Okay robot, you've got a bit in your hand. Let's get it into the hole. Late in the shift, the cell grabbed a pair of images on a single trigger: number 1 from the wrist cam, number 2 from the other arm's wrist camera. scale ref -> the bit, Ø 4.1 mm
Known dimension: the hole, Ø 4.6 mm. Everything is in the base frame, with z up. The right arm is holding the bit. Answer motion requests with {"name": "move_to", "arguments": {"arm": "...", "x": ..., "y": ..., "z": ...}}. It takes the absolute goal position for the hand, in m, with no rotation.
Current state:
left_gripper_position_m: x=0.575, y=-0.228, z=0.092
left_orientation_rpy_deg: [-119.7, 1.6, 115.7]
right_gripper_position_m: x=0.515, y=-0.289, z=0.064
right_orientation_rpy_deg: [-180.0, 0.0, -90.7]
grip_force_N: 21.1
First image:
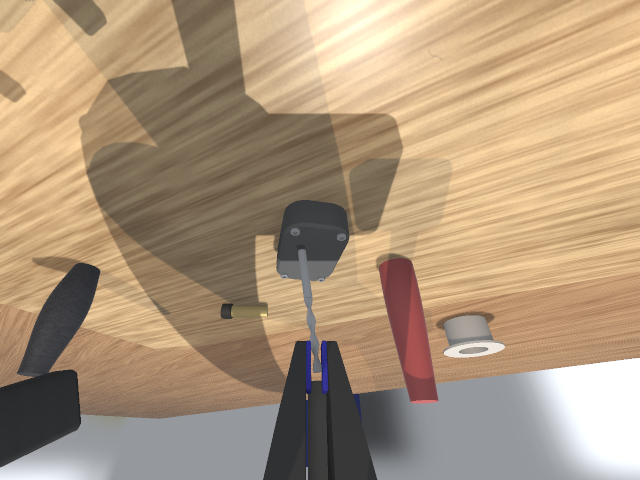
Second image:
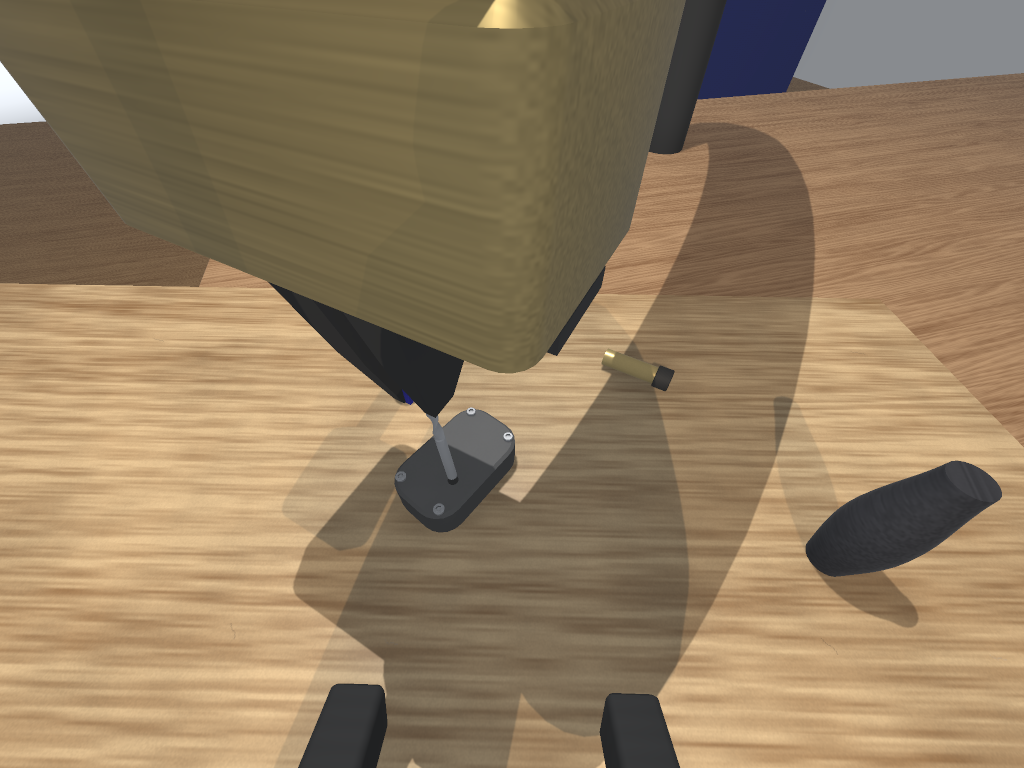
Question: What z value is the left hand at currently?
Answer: 0.092
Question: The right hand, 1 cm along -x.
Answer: {"name": "move_to", "arguments": {"arm": "right", "x": 0.505, "y": -0.289, "z": 0.064}}
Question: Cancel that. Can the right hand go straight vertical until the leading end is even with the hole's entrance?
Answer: {"name": "move_to", "arguments": {"arm": "right", "x": 0.515, "y": -0.289, "z": 0.062}}
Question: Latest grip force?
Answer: 21.1 N
